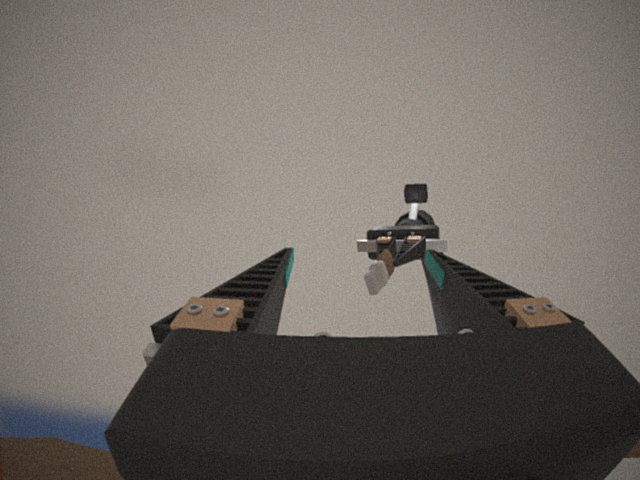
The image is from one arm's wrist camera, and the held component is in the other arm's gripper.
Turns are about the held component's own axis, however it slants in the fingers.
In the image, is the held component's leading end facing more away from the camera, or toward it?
toward
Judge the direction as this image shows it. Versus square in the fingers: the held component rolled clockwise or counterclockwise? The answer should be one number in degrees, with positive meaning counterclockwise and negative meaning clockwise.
14
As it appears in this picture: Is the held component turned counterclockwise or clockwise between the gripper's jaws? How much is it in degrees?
counterclockwise, 14°
